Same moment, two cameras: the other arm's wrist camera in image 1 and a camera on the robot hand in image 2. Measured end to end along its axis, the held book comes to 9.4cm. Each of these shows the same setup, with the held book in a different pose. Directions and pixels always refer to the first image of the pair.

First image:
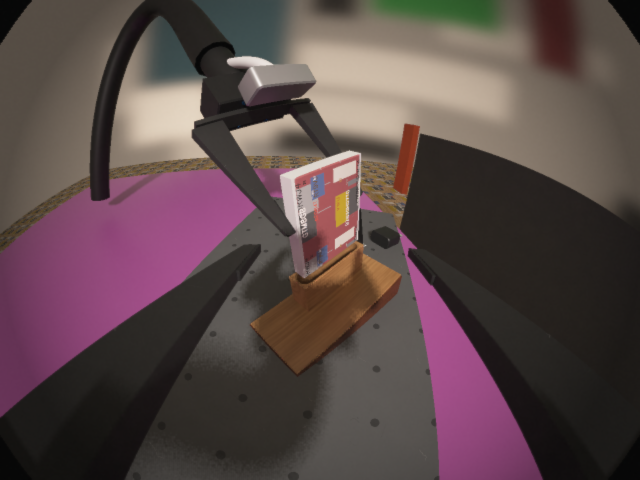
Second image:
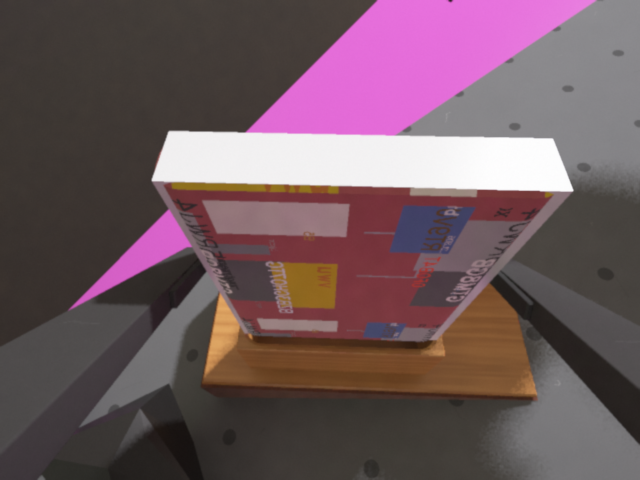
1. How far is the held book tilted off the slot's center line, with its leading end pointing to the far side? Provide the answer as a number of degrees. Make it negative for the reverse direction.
0

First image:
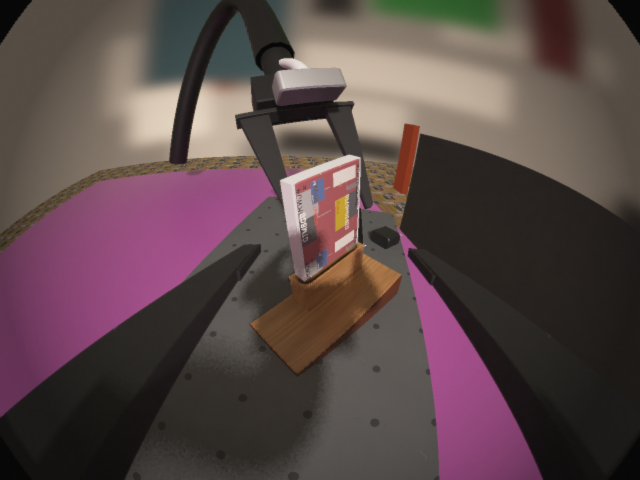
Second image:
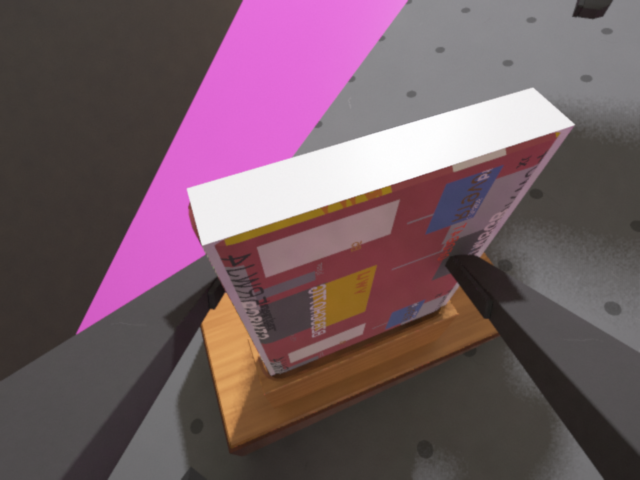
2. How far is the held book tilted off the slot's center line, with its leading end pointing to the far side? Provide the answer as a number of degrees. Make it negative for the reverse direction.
0

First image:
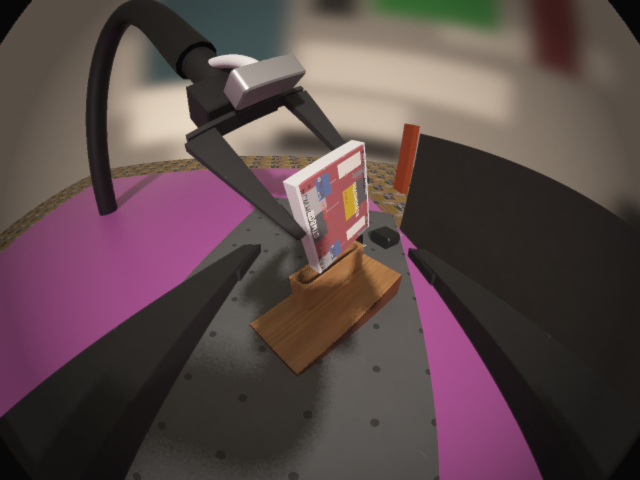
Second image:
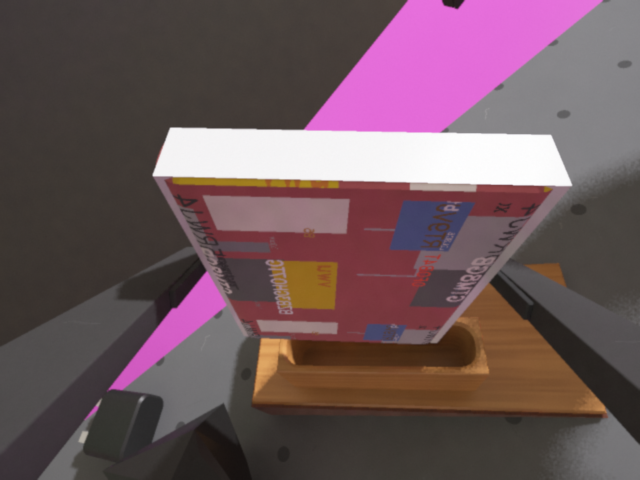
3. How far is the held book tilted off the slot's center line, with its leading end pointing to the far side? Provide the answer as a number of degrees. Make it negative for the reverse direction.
+8

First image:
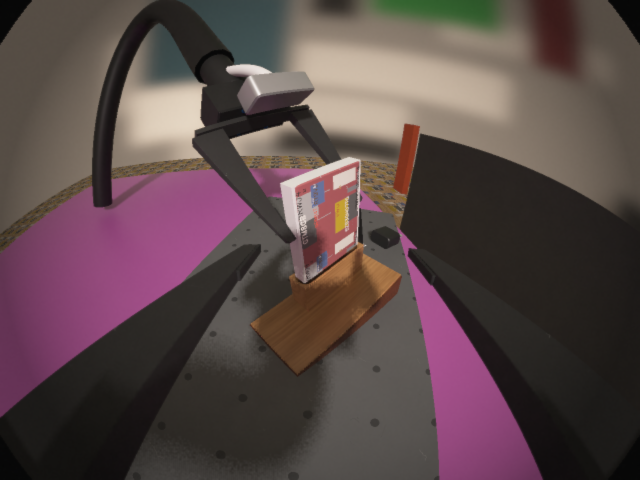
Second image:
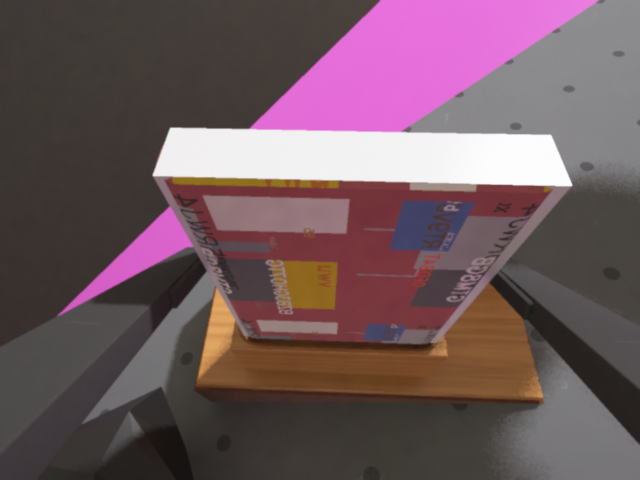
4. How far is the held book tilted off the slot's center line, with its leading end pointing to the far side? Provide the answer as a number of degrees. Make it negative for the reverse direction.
0

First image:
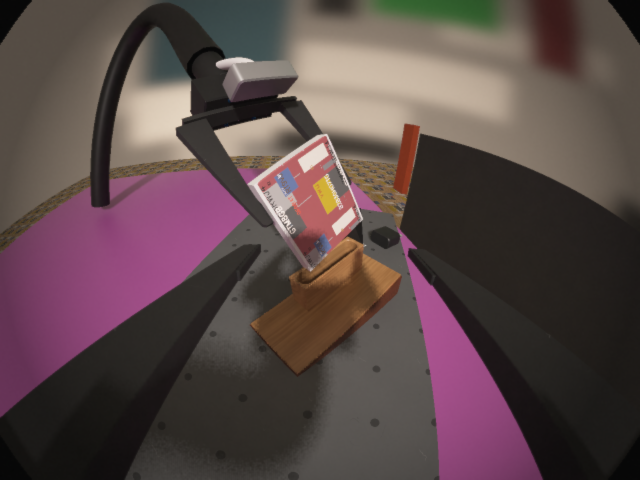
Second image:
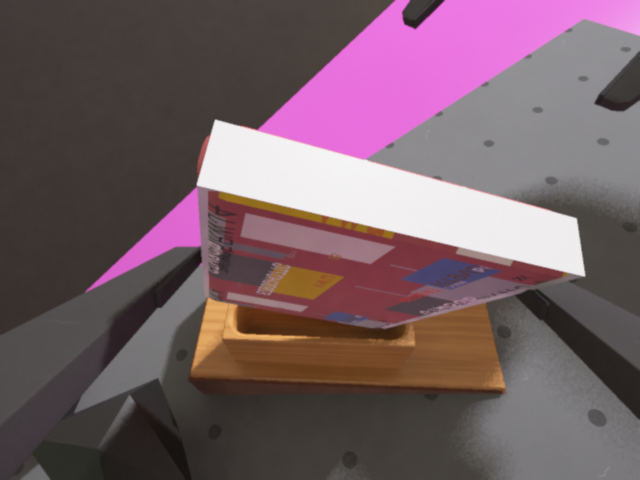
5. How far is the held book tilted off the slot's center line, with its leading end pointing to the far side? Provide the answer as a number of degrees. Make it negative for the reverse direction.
+2

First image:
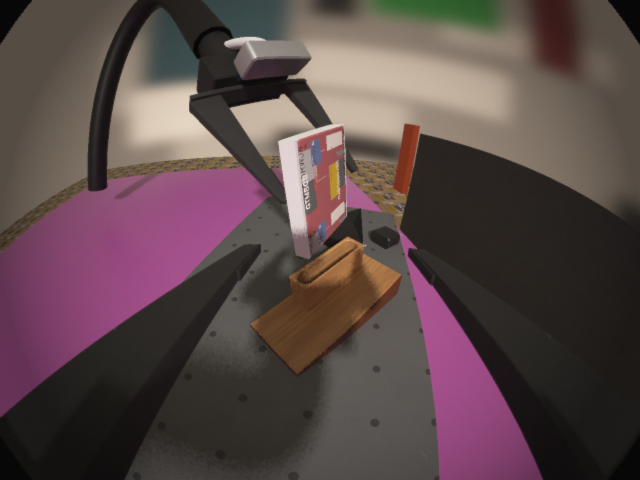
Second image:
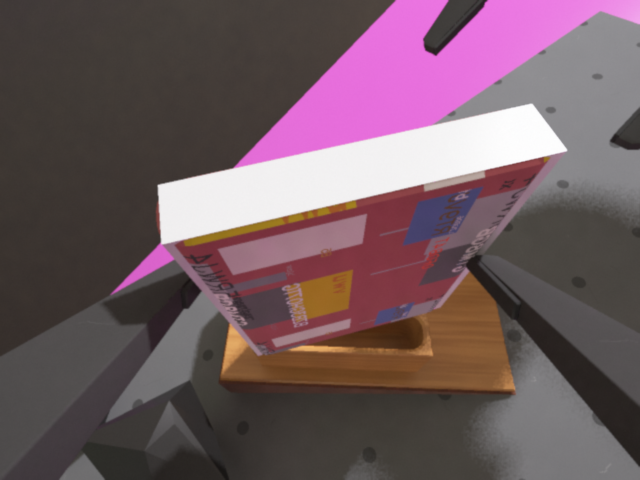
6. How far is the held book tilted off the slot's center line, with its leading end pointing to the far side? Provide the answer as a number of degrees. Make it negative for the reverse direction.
-3
